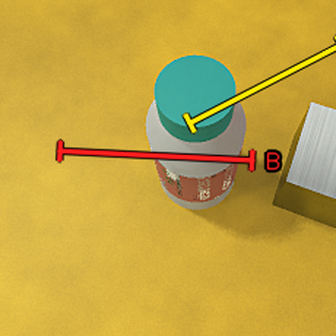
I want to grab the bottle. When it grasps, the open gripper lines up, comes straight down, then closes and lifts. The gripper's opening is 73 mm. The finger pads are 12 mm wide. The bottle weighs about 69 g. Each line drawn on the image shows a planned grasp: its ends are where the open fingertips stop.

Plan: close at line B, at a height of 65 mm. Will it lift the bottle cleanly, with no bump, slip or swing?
No.
